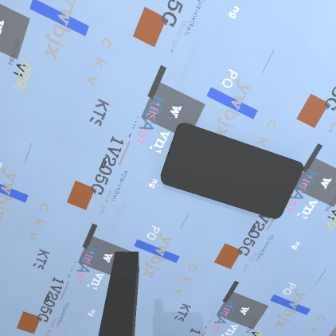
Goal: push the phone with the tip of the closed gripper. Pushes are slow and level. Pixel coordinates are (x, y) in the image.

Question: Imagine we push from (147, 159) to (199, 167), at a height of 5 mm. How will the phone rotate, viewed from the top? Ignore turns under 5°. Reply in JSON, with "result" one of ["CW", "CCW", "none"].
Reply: {"result": "none"}

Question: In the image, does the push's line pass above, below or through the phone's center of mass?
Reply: Through it

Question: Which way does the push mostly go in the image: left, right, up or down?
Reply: right
